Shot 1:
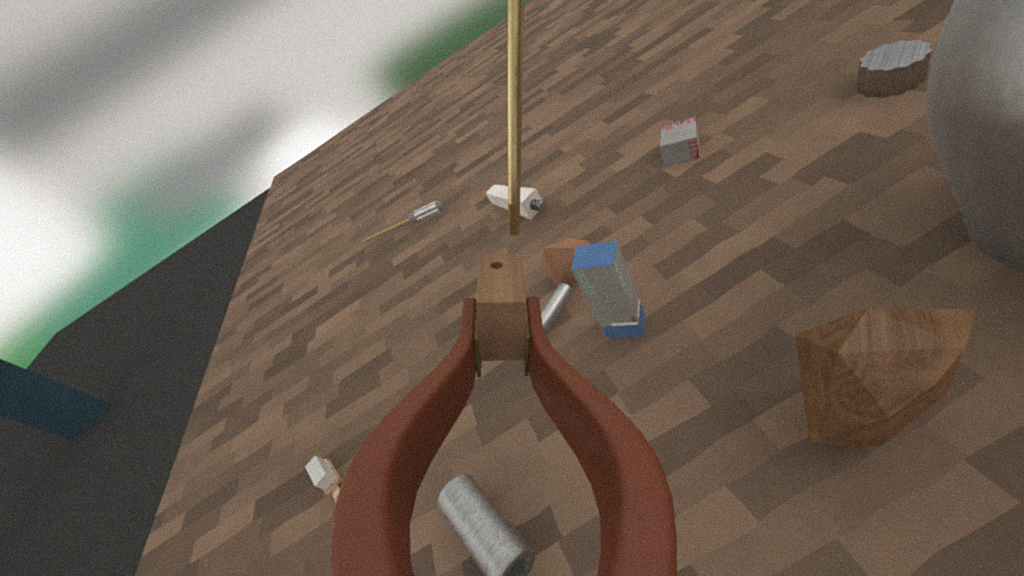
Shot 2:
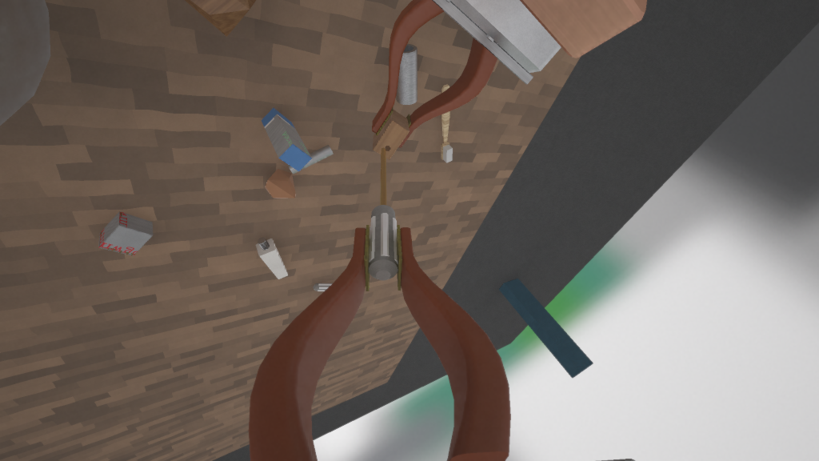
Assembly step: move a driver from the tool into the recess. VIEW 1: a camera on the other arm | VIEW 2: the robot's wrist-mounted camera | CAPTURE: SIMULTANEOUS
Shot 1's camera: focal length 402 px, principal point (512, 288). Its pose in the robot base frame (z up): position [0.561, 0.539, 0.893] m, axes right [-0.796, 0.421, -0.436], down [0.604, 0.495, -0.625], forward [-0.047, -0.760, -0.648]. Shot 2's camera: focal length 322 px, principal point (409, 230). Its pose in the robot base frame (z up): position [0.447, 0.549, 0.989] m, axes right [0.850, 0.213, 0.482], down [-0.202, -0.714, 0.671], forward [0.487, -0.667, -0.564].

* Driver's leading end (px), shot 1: (513, 233)
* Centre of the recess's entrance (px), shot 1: (496, 264)
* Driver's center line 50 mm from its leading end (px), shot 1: (515, 30)
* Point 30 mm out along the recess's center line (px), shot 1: (494, 173)
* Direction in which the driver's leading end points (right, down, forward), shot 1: [0.00, 0.79, 0.62]
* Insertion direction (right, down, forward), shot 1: [0.00, 0.79, 0.62]
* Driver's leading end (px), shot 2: (383, 149)
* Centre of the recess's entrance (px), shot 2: (387, 148)
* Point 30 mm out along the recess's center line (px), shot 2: (388, 169)
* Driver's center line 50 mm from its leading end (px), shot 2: (383, 190)
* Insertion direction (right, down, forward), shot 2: [-0.07, -0.63, 0.77]
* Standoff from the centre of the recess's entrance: 12.7 mm
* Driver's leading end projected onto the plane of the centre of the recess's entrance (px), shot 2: (383, 141)
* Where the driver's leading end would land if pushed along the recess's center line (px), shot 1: (513, 269)

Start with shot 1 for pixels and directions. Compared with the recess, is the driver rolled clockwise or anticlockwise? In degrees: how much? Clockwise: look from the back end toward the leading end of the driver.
Hard to tell from this view: somewhere between 9° clockwise and 30° anticlockwise. A closer look or another angle would help.

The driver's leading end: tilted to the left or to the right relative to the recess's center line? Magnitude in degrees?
0°

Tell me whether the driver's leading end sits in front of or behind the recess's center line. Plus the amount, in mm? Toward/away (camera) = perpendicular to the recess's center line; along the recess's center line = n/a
In front, 2.6 mm

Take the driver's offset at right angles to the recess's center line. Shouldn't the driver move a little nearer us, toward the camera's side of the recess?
No

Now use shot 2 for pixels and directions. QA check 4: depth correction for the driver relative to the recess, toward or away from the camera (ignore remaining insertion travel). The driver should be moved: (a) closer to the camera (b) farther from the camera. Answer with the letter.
b

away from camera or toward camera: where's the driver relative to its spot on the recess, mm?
toward camera, 5.1 mm

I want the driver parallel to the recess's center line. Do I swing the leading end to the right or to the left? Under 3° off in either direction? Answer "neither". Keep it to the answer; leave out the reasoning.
neither

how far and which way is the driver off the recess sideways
2.9 mm left
